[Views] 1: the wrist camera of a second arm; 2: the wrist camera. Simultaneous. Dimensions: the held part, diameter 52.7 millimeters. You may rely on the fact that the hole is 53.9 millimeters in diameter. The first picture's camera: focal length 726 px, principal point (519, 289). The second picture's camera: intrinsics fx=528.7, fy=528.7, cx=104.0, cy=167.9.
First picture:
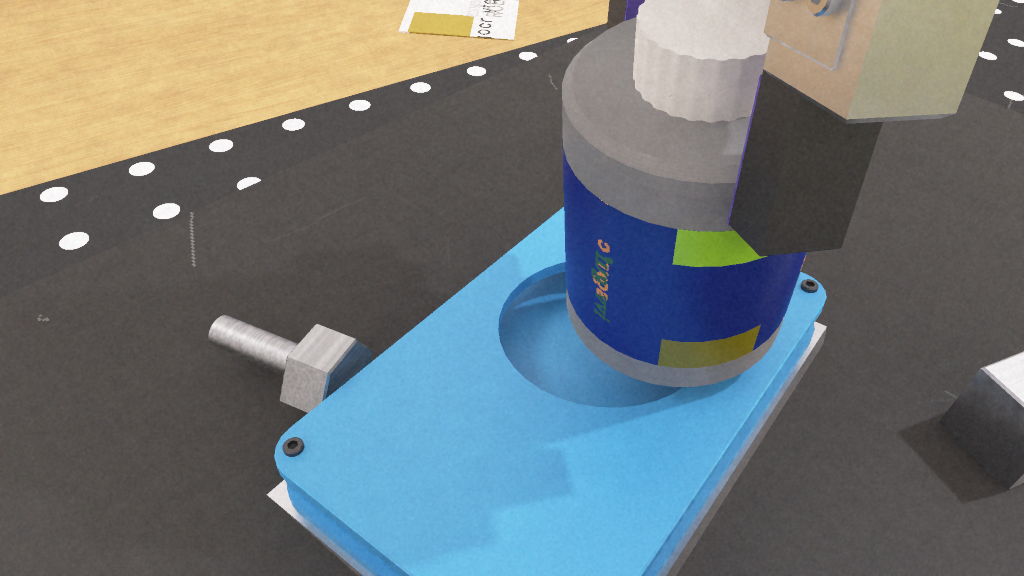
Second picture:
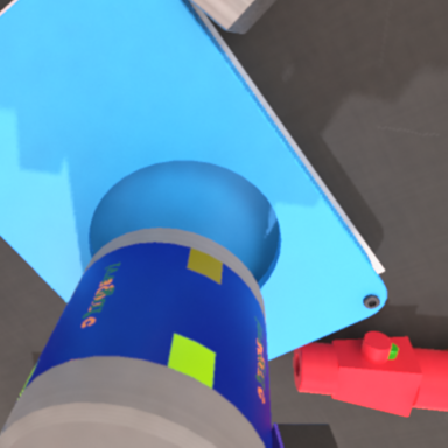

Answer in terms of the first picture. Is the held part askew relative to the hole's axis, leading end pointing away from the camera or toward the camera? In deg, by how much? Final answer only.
away, 9 degrees

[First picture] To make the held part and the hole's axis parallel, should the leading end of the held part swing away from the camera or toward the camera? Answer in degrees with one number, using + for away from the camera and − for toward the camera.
-9

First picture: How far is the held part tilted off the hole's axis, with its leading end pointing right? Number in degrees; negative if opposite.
1

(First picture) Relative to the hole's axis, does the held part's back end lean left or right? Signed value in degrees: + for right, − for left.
-1

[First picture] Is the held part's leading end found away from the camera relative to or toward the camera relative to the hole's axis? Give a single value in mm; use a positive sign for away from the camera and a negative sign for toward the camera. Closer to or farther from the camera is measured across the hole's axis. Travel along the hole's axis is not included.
4.7

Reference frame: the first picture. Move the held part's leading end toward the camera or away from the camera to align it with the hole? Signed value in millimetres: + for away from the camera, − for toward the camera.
-4.7
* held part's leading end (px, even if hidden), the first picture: (671, 301)
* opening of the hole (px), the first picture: (603, 325)
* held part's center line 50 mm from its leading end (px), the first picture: (695, 144)
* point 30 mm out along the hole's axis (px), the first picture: (611, 231)
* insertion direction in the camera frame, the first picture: [0.01, 0.75, 0.66]
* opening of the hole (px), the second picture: (182, 245)
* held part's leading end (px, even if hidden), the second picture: (169, 306)
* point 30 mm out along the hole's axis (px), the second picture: (184, 320)
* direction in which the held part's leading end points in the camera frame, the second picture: [0.24, -0.36, 0.90]
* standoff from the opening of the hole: 6.8 mm
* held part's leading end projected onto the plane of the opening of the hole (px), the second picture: (169, 290)
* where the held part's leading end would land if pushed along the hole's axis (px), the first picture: (668, 321)

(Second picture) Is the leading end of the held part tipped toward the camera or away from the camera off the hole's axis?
away

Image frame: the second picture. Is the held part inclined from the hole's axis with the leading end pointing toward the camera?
no
